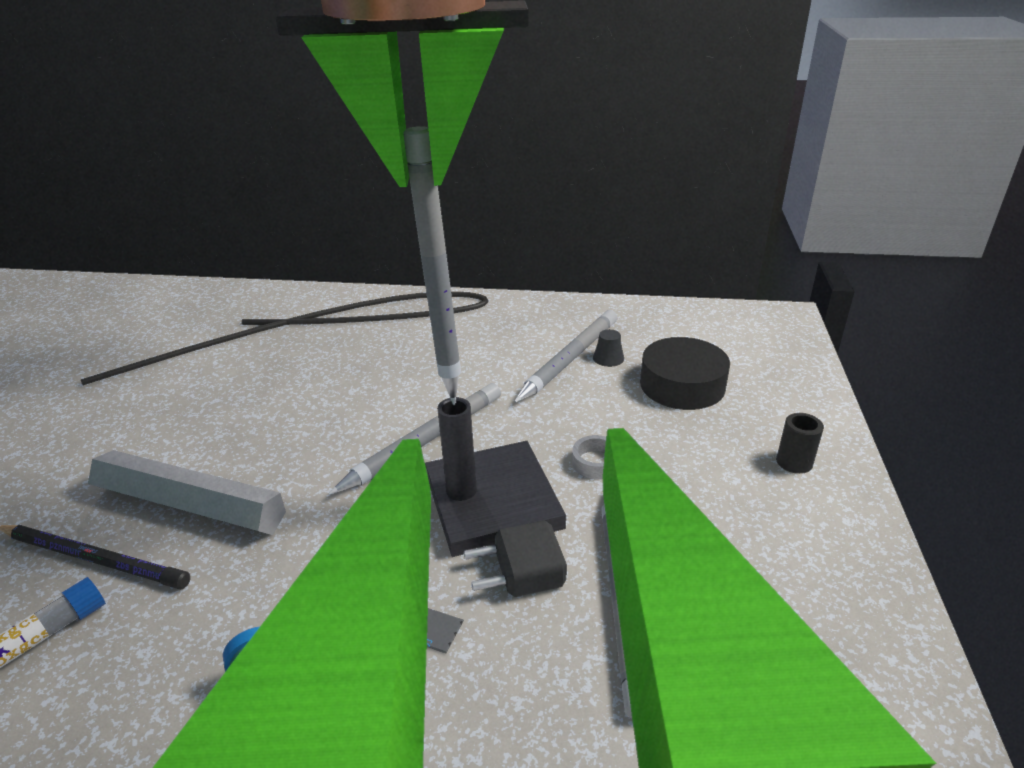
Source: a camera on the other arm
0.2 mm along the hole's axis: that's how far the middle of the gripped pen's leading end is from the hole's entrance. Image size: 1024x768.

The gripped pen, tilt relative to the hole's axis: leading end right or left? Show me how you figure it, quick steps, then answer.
Leading end at (453, 403)
50 mm back along its center line: (441, 310)
If it were straight, that would be at (445, 313)
The difference has a component of 4.3 px left
At about 2.25 px/mm, that's 4.3 / 2.25 = 1.9 mm
Its back end leans asin(1.9 / 50) = 2° that way, so its leading end points right
Answer: Right
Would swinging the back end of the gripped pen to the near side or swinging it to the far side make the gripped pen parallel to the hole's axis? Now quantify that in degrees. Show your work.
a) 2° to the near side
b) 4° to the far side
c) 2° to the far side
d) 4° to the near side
If it were straight, the gripped pen would be seen about 54° from end-on
It's seen about 58° from end-on
Its back end leans 58 - 54 = 4° to the far side, so its leading end points to the near side
Answer: d
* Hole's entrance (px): (453, 406)
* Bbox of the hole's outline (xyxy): [441, 399, 466, 414]
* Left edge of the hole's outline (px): (441, 408)
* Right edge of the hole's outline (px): (466, 405)
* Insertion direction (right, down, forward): [0.03, 0.82, 0.57]
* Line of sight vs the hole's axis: 54°
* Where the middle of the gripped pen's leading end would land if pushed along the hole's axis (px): (454, 404)
